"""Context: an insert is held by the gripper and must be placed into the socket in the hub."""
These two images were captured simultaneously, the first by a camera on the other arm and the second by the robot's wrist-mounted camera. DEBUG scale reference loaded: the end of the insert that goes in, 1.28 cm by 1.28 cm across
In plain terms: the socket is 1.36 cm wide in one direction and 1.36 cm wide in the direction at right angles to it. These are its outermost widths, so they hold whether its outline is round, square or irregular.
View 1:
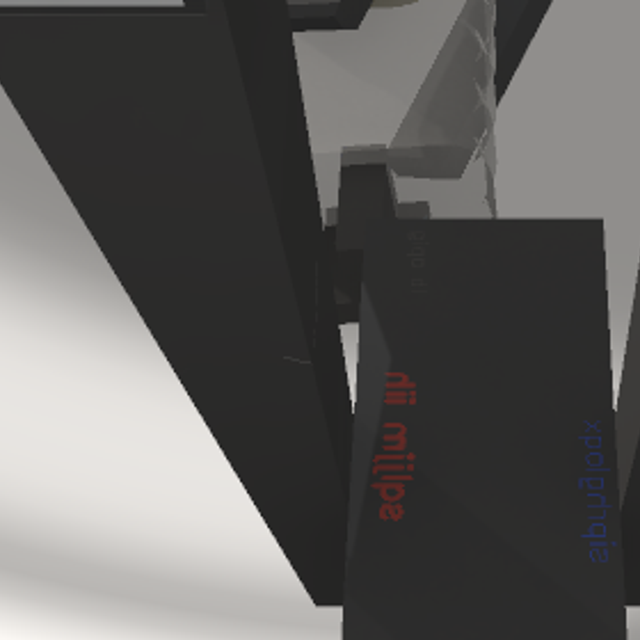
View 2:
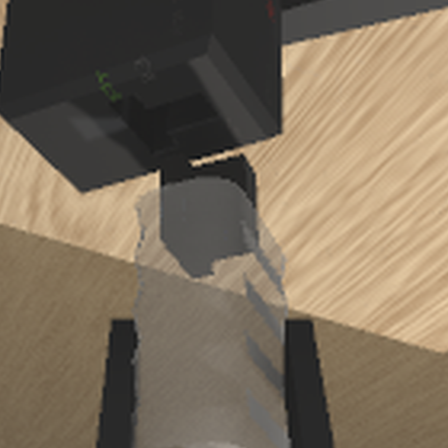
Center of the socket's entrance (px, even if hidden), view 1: [488, 294]
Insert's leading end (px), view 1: [368, 287]
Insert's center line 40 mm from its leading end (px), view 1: [380, 44]
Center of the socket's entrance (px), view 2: [169, 118]
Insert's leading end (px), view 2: [213, 171]
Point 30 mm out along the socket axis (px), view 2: [162, 290]
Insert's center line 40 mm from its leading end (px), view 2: [215, 397]
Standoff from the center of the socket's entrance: 0.7 mm
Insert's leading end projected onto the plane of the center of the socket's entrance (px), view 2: [213, 167]
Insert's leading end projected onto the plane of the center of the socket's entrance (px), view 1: [368, 291]
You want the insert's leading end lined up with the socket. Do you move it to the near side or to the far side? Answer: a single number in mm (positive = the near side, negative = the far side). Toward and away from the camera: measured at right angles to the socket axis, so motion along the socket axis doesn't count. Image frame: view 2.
12.2
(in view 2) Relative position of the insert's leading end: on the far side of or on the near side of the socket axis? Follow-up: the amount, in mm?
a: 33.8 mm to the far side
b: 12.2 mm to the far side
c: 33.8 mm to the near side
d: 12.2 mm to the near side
b
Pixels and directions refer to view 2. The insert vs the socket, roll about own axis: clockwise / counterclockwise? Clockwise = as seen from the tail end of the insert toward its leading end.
Clockwise
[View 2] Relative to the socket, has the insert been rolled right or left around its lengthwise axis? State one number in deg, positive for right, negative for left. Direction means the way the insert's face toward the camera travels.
5
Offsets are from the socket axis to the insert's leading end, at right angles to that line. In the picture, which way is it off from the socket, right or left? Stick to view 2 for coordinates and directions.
right
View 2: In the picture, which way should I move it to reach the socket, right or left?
left
